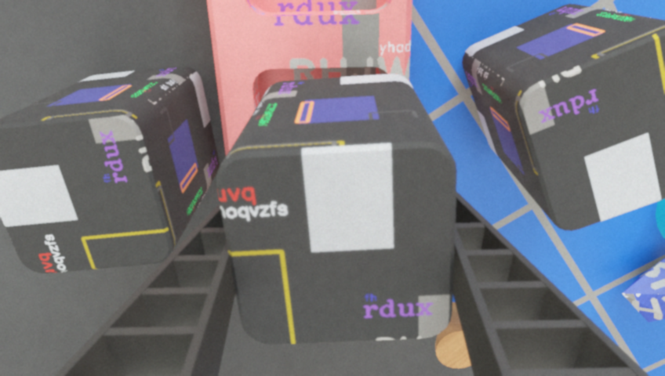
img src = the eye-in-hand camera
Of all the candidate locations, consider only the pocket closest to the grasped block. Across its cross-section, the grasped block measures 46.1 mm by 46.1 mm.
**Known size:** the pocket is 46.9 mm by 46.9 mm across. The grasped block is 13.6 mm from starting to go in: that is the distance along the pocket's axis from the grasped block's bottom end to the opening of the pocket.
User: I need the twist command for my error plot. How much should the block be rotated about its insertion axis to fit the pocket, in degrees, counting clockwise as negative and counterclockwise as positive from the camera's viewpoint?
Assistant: -2.5°

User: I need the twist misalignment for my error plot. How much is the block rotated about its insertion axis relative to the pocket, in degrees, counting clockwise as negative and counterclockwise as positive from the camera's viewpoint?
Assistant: 2.5°

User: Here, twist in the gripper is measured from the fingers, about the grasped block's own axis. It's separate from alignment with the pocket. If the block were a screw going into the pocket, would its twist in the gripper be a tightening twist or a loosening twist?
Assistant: It would be a loosening twist of 2.5 degrees.

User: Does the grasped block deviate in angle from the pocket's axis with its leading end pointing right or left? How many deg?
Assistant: 0.7 deg right
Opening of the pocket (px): [324, 135]
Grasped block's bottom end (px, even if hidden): [341, 148]
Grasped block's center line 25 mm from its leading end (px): [341, 178]
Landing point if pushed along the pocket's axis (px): [341, 134]
